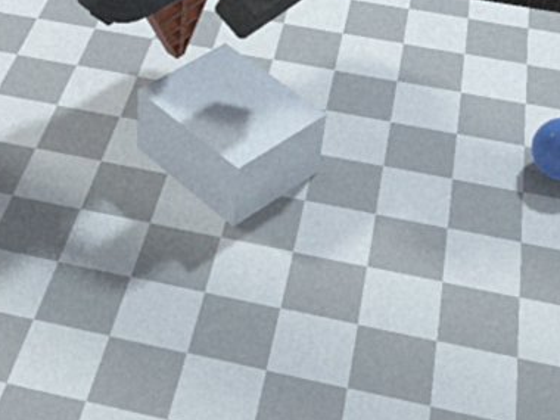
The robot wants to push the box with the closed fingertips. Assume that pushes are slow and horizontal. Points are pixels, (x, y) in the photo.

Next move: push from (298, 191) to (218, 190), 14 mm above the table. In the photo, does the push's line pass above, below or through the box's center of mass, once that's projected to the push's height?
Below it

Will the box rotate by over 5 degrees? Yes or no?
Yes
